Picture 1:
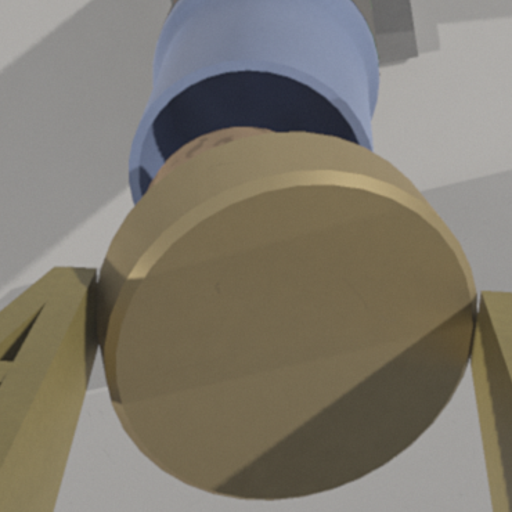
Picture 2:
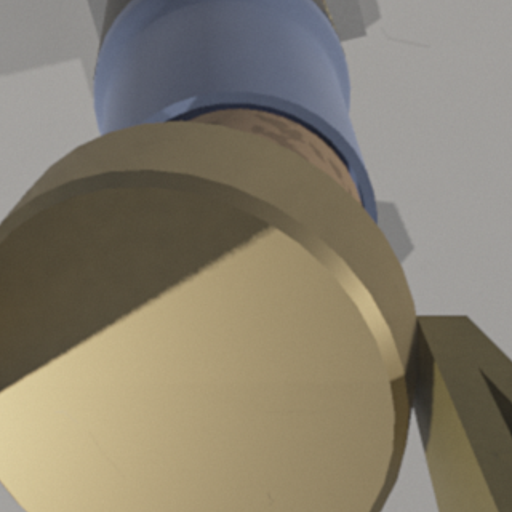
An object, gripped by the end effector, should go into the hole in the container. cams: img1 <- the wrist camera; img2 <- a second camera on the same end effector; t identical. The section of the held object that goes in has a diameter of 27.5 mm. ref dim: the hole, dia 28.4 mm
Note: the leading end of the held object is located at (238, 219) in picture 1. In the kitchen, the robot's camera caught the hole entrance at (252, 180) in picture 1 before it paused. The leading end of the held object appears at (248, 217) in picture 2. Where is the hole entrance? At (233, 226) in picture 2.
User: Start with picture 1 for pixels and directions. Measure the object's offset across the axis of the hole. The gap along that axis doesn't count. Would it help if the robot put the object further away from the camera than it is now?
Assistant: No
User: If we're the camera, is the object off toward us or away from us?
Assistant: away from us
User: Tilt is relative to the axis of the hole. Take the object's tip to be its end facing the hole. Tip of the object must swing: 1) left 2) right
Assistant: 2
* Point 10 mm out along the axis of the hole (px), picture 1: (247, 214)
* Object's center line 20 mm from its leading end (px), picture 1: (274, 296)
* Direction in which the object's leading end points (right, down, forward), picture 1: [-0.26, -0.50, 0.83]
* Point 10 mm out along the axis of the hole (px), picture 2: (237, 273)
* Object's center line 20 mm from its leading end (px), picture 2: (202, 318)
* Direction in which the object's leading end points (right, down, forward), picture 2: [0.25, -0.24, 0.94]
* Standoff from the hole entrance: 4 mm
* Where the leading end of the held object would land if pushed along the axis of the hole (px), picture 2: (246, 198)
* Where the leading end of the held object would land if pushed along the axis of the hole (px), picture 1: (240, 204)
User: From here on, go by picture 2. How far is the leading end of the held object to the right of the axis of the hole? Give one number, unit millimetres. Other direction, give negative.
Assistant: 2
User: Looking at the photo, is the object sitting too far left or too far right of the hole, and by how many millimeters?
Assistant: Too far right, 2 mm
